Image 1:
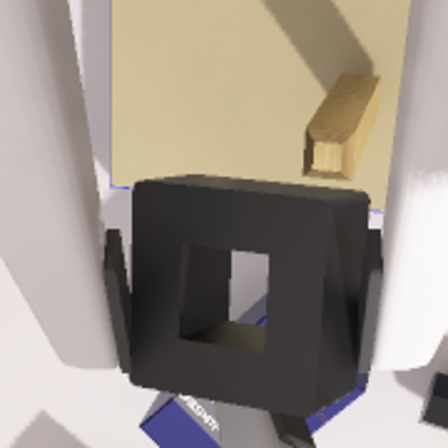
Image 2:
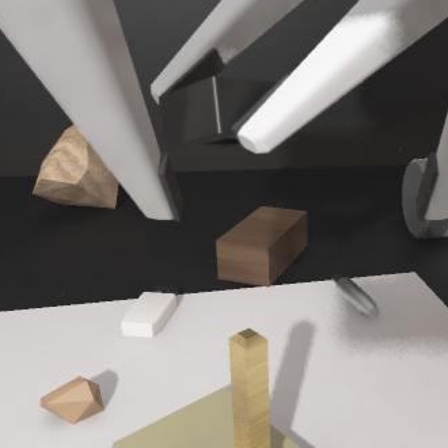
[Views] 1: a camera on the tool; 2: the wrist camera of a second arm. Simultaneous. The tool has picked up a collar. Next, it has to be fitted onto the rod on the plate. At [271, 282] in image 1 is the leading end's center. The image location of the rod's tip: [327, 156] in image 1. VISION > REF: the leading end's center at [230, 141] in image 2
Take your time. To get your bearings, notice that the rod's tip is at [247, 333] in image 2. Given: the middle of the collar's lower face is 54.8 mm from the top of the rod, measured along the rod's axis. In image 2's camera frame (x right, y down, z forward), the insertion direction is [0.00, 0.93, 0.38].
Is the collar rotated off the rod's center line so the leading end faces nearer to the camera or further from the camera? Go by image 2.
nearer
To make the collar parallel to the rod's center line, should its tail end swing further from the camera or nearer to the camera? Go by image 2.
nearer
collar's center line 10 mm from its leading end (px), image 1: [232, 295]
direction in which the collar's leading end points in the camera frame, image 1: [0.44, -0.23, 0.87]
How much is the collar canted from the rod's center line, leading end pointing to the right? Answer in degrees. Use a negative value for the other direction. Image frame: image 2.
4
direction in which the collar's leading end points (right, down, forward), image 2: [0.10, 0.99, 0.07]
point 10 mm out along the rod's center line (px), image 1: [319, 171]
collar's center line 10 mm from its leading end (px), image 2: [225, 100]
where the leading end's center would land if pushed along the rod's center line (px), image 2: [239, 336]
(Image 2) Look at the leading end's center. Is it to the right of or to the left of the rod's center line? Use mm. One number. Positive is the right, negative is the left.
-2
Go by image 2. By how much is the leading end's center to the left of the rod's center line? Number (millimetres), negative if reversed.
2
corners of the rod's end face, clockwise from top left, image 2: [237, 333], [249, 327], [258, 333], [246, 339]
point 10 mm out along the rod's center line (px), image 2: [246, 301]
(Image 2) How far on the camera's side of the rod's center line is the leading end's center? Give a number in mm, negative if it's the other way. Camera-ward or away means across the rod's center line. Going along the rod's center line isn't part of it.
2
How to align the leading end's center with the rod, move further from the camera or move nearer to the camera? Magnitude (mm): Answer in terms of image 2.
2 mm further
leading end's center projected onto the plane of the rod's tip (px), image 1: [324, 174]
